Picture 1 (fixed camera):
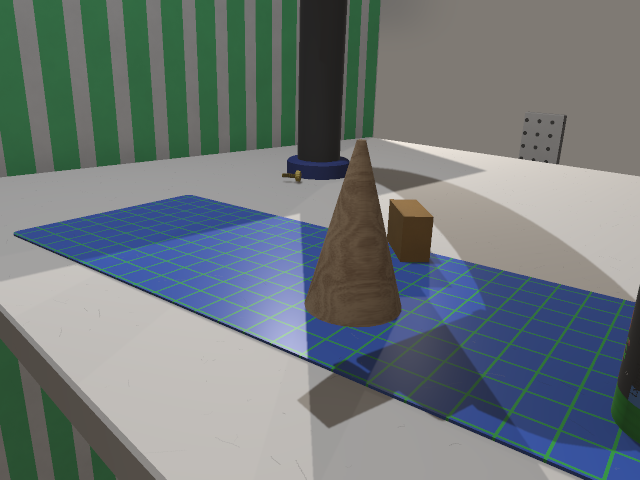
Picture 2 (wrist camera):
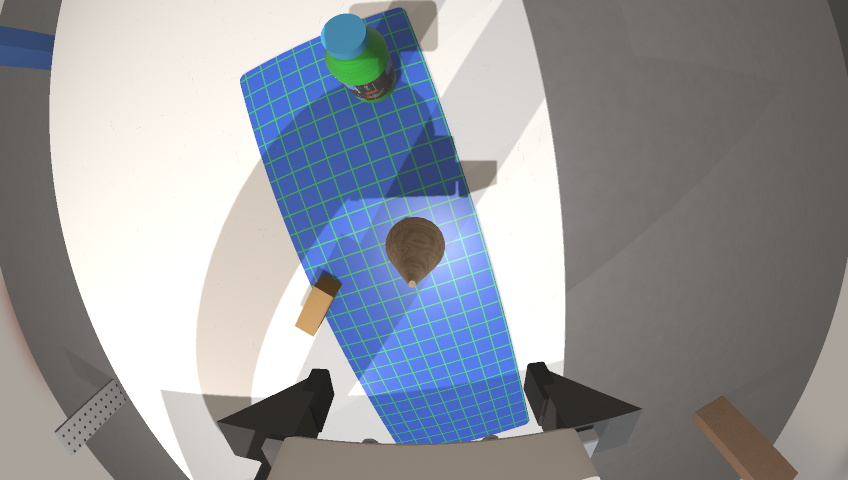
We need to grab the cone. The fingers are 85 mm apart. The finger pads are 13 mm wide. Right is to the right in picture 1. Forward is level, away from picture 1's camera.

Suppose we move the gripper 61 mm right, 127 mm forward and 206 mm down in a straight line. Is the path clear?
Yes.
